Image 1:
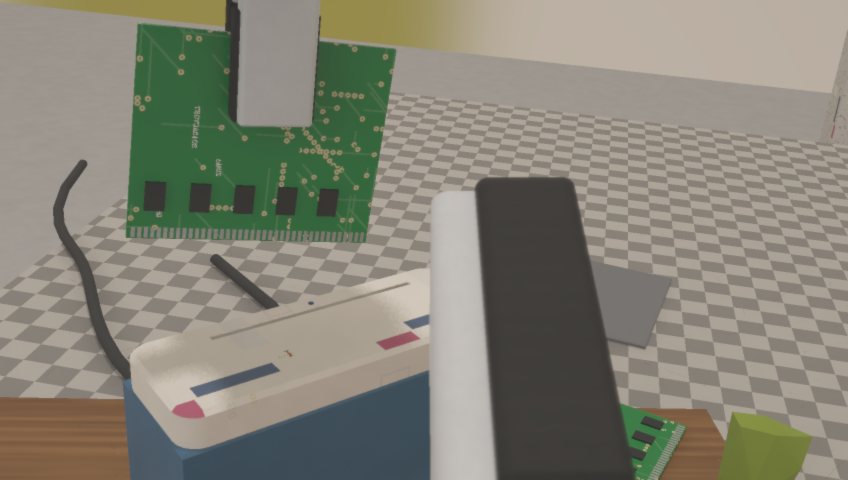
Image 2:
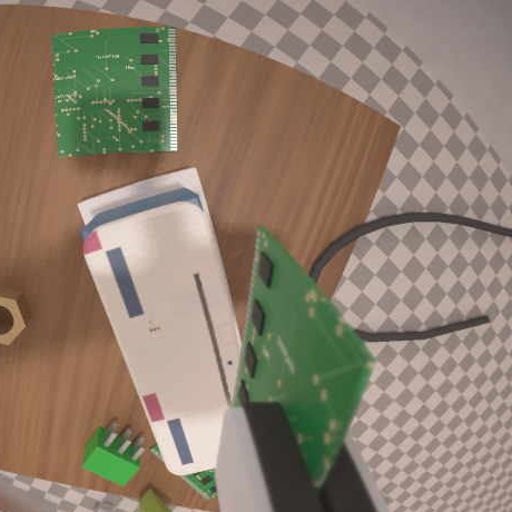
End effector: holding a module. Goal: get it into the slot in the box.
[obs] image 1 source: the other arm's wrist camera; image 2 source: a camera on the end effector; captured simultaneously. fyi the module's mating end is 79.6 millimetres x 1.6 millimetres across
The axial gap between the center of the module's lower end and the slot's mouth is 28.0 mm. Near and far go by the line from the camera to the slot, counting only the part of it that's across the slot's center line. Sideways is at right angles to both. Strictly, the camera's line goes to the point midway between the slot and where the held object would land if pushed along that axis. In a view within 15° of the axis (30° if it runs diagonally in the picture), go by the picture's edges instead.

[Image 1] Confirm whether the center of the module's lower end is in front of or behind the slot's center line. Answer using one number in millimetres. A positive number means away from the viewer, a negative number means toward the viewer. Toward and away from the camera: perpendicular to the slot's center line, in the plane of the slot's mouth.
-3

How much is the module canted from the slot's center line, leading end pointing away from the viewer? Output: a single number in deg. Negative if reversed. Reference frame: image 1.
-1

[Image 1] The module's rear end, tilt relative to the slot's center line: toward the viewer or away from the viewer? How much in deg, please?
away, 1°

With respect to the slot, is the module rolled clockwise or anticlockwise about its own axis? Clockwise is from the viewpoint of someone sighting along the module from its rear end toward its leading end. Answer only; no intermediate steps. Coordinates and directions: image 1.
clockwise

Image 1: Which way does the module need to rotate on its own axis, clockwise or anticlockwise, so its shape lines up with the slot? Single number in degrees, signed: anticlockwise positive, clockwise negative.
18

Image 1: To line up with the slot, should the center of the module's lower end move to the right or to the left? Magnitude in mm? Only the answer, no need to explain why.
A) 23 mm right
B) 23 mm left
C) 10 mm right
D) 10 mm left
A

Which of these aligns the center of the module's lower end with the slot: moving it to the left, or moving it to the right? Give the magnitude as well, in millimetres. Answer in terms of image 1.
right, 23 mm

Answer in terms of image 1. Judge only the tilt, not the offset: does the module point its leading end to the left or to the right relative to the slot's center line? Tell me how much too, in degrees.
left, 6°

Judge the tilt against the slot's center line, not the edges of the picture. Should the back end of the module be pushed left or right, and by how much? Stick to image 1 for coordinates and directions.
Left, 6°
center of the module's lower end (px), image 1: x=250, y=239
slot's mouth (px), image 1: x=316, y=308
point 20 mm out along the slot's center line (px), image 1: x=317, y=257
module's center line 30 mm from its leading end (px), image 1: x=260, y=154
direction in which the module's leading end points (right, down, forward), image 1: [-0.17, 0.91, 0.38]
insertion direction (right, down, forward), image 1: [-0.06, 0.91, 0.42]
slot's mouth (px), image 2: x=220, y=365
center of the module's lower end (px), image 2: x=243, y=344
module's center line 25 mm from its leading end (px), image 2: x=260, y=391
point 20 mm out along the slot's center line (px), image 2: x=228, y=390
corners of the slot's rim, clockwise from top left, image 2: x=194, y=278, x=199, y=276, x=238, y=435, x=234, y=436
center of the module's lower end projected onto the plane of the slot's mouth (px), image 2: x=228, y=313
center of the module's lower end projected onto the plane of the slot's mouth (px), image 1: x=251, y=313

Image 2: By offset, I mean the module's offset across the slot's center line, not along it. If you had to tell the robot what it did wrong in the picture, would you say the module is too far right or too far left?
I'd say it's too far right.

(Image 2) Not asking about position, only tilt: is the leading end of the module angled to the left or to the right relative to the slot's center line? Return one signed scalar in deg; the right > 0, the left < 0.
3
